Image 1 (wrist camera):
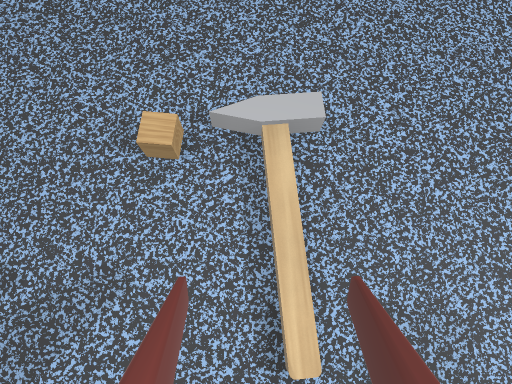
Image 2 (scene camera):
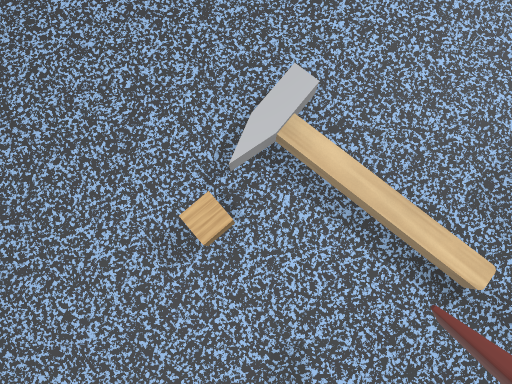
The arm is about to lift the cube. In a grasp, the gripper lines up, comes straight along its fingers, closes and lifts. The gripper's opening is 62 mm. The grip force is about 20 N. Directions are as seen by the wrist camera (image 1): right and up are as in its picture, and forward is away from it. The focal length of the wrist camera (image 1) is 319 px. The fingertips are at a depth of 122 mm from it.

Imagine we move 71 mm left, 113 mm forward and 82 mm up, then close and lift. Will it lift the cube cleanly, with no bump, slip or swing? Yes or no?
Yes
